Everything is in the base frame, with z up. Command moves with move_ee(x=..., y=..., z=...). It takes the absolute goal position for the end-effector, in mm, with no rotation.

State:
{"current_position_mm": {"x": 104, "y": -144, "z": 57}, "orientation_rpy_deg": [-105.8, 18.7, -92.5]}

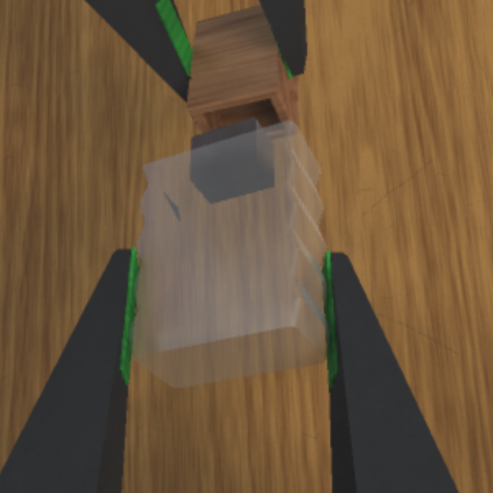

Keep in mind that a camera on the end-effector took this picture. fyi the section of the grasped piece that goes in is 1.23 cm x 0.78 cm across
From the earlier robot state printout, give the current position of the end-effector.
{"x": 104, "y": -144, "z": 57}
